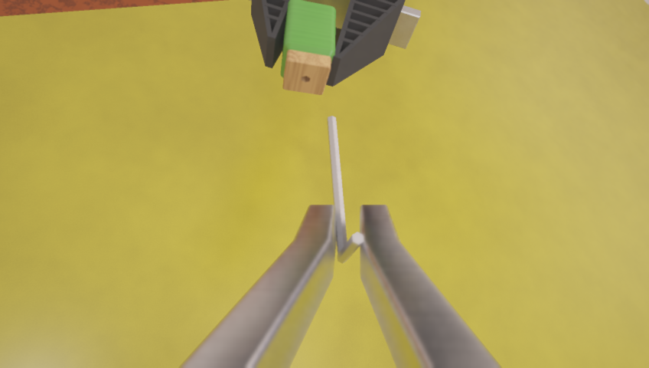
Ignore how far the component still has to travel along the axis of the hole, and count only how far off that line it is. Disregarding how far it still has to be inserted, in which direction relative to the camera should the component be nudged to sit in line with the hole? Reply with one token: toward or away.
toward

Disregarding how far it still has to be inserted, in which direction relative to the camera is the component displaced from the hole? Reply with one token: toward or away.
away

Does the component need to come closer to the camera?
Yes.

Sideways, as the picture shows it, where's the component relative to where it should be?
Too far right

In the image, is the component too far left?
No

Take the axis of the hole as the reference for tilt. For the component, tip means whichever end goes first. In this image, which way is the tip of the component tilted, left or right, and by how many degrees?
Left, 5.2 degrees

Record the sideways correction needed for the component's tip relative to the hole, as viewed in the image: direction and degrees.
Right, 5.2°
